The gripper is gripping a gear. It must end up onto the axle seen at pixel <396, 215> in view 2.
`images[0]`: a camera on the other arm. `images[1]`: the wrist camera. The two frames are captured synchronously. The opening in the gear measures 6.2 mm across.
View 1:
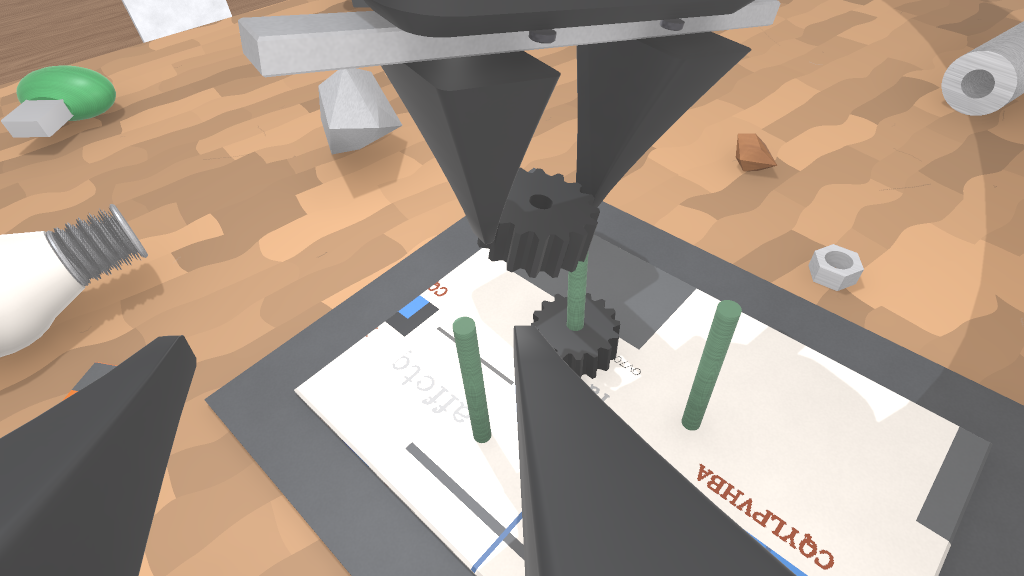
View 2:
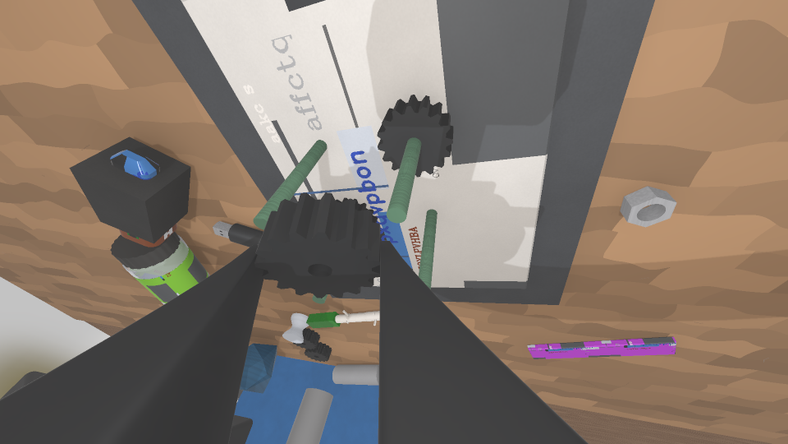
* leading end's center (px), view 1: (531, 238)
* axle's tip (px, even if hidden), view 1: (579, 229)
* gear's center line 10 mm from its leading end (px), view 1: (539, 208)
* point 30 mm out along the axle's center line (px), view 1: (584, 140)
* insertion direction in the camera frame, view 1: [0.06, 0.69, 0.73]
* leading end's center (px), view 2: (326, 232)
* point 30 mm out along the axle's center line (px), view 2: (372, 310)
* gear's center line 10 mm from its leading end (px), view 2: (321, 262)
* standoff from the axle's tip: 8 mm
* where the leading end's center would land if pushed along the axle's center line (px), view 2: (336, 213)
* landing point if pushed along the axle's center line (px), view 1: (532, 260)
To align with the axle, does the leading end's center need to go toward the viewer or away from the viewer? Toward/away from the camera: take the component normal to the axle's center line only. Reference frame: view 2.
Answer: toward
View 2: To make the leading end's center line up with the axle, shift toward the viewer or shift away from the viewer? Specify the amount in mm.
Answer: 8 mm toward
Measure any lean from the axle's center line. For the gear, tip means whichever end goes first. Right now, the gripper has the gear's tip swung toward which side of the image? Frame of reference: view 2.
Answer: Left
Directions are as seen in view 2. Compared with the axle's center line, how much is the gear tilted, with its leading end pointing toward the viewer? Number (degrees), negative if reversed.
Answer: 1
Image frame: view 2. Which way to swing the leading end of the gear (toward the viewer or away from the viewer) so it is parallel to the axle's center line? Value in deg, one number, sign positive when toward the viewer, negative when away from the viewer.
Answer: -1
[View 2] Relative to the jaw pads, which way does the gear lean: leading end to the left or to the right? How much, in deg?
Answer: 0°
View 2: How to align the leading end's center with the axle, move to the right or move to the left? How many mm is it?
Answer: 17 mm right
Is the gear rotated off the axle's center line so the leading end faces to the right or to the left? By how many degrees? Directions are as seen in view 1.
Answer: 12° left
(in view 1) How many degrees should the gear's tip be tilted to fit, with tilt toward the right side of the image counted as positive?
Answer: 12°
